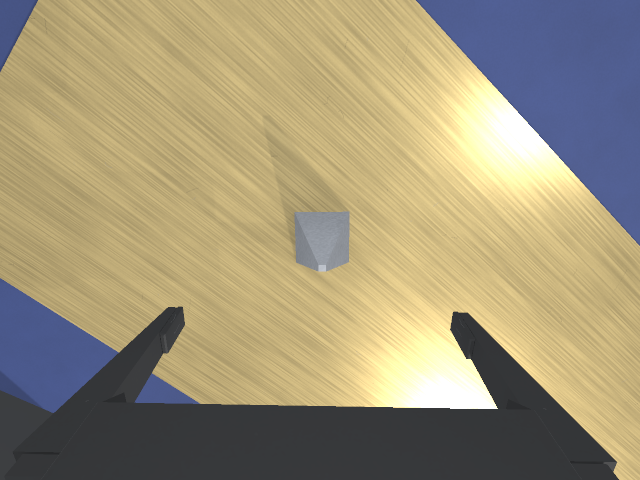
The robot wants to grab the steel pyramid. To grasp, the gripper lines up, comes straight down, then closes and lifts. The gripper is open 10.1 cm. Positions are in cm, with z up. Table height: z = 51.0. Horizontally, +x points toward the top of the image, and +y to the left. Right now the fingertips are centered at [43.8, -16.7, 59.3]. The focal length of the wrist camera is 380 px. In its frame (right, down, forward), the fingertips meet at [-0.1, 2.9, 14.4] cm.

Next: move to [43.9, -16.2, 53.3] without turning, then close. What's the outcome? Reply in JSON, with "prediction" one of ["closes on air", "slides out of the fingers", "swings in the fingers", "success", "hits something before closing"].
{"prediction": "success"}

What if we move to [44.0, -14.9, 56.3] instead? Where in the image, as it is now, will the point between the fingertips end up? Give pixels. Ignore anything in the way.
[278, 276]

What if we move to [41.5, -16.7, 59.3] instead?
[317, 367]

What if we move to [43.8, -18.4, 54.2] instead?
[352, 262]

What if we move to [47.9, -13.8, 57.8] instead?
[242, 201]
